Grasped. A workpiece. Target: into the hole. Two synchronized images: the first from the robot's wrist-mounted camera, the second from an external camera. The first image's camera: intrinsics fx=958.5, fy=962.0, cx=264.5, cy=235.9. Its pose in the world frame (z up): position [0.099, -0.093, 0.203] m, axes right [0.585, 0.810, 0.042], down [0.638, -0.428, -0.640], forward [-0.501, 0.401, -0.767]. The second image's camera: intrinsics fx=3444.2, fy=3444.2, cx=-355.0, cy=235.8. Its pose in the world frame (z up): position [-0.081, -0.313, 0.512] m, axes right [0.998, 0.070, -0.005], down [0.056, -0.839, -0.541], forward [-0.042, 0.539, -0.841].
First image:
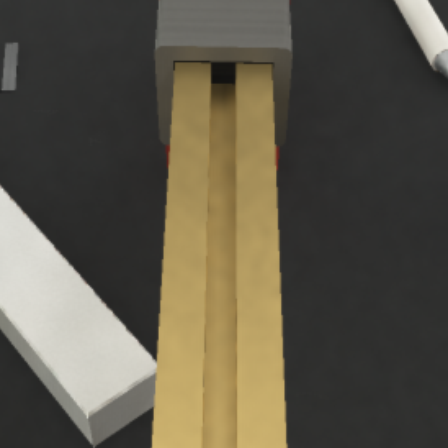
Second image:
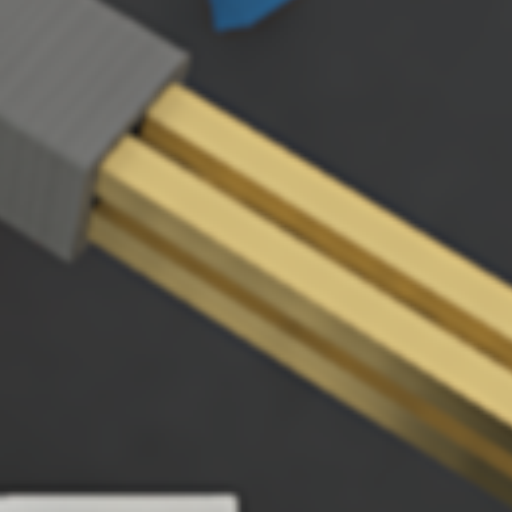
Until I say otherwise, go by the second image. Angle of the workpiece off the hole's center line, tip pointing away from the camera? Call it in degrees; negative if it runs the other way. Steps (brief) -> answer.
If it were straight, the workpiece would be seen about 76° from end-on
It's seen about 76° from end-on
Its rear end leans 76 - 76 = 0°
So: 0
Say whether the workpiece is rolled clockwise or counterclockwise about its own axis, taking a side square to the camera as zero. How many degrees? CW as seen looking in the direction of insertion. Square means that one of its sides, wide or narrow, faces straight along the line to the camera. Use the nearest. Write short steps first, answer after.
Across its tip, its midline runs from x=93, y=202 to x=165, y=119
Square to the camera, that would run from x=95, y=214 to x=164, y=106
So it's rolled about 32° clockwise
So: 32 degrees clockwise
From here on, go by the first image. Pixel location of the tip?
x=223, y=99
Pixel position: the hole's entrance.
x=223, y=99
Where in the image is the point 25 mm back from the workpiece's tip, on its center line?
x=222, y=185
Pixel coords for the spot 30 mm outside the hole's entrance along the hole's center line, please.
x=222, y=203
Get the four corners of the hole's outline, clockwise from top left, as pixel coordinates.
x=173, y=60, x=273, y=62, x=269, y=134, x=176, y=133
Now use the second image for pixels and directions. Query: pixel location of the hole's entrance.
x=128, y=160
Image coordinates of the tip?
x=129, y=160
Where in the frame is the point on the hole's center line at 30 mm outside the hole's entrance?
x=290, y=260
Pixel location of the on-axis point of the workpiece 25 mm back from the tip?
x=263, y=244
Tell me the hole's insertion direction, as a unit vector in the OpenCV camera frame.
[-0.78, -0.52, 0.34]
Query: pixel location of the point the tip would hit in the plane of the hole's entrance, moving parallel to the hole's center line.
x=128, y=160
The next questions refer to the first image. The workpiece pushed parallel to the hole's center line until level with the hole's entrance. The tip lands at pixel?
x=223, y=99
